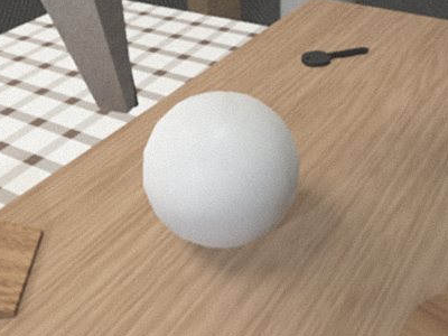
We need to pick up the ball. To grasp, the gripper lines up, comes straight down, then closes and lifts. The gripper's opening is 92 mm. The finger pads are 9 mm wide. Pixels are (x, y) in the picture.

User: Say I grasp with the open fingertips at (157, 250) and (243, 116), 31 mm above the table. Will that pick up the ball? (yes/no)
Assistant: yes
